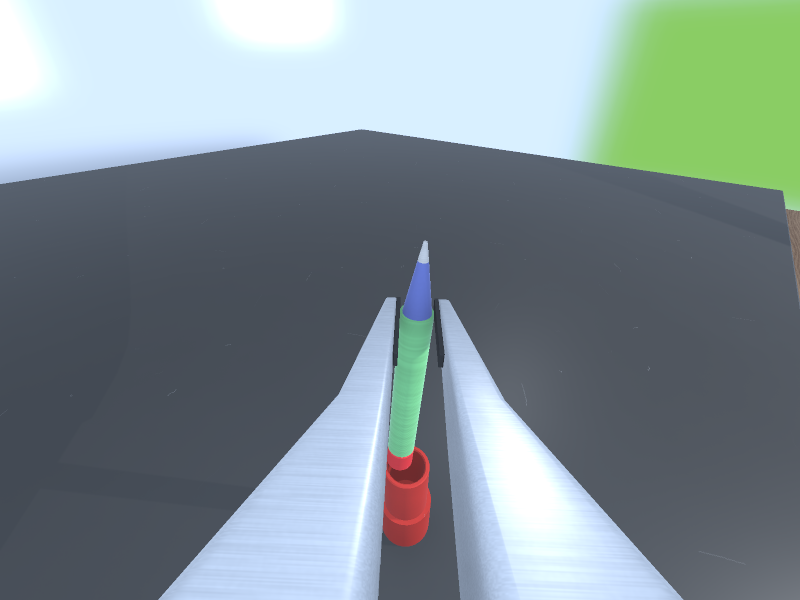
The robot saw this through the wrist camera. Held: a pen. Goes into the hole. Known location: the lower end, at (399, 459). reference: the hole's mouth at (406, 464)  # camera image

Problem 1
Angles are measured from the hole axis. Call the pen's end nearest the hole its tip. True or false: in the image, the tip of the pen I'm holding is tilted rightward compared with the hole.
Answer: False

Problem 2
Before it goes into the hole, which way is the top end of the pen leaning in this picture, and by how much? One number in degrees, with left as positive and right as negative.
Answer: -4°

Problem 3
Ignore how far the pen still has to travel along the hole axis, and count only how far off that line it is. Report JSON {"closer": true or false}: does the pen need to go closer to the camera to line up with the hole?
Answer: {"closer": true}

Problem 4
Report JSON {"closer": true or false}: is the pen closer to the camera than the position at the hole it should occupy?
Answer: {"closer": false}

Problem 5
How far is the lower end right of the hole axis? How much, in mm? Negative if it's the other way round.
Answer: -3.0

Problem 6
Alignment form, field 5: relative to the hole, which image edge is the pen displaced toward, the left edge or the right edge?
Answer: Left edge

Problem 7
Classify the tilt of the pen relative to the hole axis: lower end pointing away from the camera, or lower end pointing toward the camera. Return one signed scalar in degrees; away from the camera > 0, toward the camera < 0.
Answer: -1

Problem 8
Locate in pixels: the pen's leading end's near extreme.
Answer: (399, 469)

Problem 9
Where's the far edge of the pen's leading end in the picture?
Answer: (399, 450)

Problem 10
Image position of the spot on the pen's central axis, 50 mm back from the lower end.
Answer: (409, 375)

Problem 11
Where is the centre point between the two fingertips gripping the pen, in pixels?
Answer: (417, 303)

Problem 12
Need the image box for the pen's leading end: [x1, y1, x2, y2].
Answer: [389, 450, 409, 469]

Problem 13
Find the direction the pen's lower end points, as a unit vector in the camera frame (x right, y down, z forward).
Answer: [-0.07, 0.84, 0.54]

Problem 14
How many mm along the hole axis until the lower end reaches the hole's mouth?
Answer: 0.5 mm

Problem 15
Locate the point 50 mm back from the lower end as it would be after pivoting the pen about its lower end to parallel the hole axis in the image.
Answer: (399, 377)

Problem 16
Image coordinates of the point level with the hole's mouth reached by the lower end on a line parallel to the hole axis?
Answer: (399, 460)
